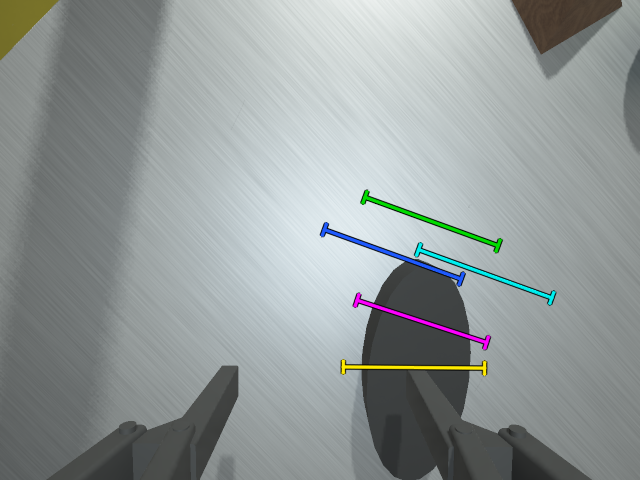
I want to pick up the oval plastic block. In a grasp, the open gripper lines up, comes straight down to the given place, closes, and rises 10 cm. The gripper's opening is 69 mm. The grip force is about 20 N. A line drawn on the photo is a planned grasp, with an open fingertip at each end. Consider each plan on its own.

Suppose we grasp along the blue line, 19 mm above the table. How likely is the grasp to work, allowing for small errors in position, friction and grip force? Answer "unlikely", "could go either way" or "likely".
unlikely

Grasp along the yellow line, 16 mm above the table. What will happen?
It's held firmly, and lifts cleanly.

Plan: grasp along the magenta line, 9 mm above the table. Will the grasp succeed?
Yes
